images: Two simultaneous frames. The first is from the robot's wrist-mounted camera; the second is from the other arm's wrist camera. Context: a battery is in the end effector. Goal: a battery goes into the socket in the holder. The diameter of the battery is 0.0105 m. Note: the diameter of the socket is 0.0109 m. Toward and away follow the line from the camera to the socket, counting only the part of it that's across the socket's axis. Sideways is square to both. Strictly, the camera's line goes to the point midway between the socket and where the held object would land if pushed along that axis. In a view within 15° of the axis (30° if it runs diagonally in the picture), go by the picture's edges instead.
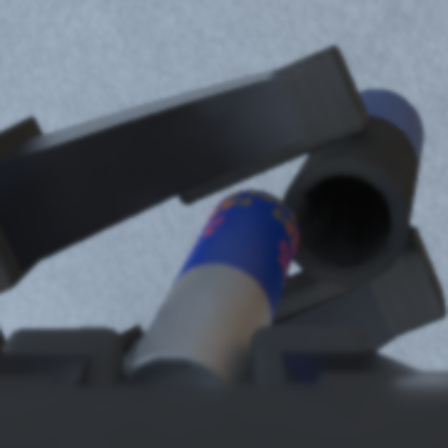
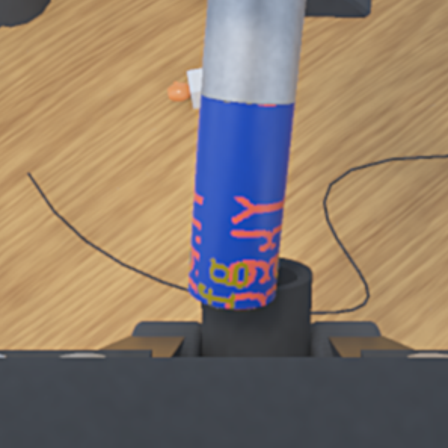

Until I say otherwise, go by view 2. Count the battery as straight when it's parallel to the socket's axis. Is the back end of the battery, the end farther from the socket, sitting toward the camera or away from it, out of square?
Toward the camera
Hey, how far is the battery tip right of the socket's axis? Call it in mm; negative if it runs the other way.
-3.2
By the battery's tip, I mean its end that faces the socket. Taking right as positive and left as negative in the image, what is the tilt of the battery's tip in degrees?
-5°
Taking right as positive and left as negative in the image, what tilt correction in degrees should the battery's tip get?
5°
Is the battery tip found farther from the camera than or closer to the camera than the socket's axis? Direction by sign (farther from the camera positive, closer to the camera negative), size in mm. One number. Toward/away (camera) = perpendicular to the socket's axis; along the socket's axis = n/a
-9.9
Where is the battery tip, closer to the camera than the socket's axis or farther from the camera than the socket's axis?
closer
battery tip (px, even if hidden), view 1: (253, 231)
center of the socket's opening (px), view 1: (343, 222)
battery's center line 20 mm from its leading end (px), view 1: (223, 299)
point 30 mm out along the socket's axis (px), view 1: (312, 302)
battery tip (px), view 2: (231, 294)
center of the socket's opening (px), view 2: (256, 272)
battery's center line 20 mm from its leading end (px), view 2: (245, 128)
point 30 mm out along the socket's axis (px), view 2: (256, 42)
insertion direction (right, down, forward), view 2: [0.00, 0.90, 0.44]
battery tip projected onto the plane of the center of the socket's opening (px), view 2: (231, 298)
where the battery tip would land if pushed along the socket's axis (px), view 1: (254, 230)
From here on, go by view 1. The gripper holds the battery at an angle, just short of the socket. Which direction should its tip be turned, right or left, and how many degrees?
Right, 3 degrees
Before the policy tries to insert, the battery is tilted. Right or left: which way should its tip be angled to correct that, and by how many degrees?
Right, 3 degrees
